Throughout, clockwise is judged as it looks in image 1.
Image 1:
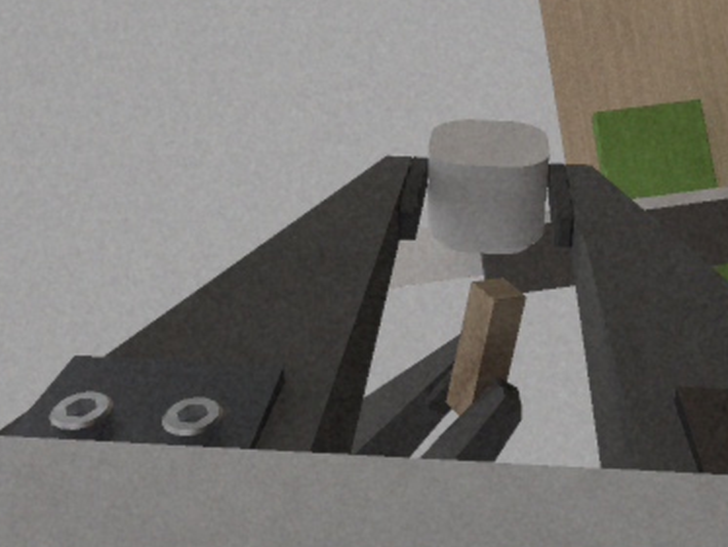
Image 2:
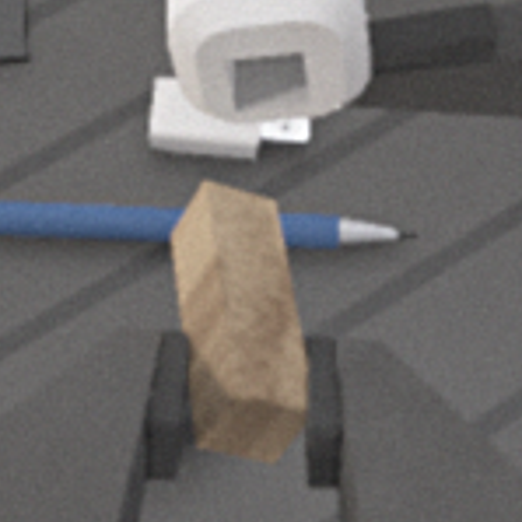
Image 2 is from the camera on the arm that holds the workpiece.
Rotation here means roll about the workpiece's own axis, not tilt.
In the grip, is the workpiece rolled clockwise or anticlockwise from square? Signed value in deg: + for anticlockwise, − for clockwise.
25
